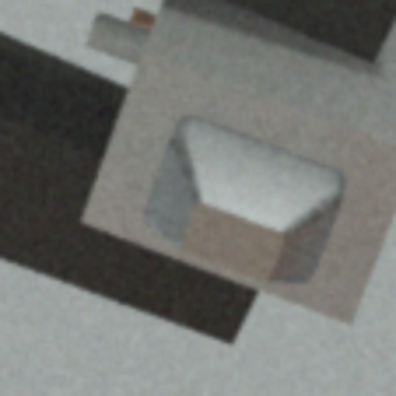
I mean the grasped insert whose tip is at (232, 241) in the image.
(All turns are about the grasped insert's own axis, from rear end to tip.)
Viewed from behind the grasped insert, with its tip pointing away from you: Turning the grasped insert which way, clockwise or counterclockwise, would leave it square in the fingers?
counterclockwise

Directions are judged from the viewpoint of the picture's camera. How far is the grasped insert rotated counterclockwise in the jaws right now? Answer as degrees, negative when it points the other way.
5

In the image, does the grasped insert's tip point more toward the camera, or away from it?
toward

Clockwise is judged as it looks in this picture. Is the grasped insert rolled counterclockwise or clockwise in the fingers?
counterclockwise

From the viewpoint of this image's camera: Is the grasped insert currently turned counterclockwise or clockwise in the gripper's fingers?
counterclockwise
